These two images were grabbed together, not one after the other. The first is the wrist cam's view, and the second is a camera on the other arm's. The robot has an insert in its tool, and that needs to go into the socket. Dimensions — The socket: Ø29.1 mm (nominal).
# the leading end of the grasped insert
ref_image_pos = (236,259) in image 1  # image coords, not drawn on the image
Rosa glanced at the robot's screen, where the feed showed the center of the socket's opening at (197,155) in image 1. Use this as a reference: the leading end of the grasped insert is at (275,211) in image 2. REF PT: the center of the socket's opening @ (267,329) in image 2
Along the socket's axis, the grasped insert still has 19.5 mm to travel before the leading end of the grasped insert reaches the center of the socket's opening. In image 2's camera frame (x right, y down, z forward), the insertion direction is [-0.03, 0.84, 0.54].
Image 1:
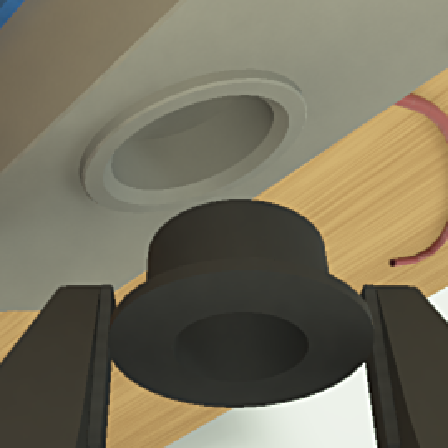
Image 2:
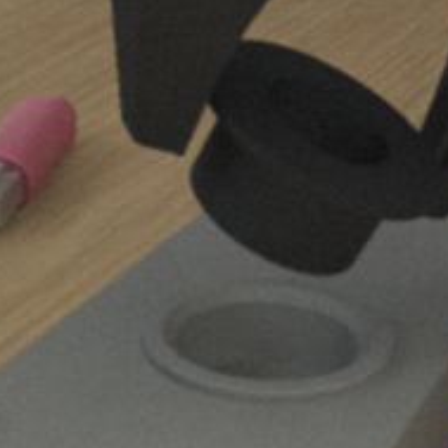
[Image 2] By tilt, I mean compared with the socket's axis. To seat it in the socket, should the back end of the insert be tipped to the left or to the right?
left

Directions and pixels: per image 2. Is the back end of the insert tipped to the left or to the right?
right

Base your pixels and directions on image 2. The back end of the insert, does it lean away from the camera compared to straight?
No

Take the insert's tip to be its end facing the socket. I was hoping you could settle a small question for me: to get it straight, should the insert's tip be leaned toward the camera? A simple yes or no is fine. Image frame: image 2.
Yes

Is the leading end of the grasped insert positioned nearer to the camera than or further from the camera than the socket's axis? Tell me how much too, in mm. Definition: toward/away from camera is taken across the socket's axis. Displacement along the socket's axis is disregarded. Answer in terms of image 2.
Further, 0.2 mm

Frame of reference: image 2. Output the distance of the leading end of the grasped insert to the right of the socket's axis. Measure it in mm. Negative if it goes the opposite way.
0.2

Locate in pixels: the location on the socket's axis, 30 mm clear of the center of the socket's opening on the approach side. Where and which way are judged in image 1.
(261,319)

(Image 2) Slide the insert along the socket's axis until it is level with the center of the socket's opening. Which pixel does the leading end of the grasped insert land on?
(268,329)

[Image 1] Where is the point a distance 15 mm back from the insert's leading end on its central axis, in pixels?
(239,340)

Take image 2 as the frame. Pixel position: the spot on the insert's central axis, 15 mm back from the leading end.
(324,129)

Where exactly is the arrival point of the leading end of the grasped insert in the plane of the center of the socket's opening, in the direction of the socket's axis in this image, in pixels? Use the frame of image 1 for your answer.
(196,156)

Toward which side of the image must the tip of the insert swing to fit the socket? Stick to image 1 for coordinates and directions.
Left

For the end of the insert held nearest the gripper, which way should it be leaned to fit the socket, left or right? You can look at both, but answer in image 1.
right
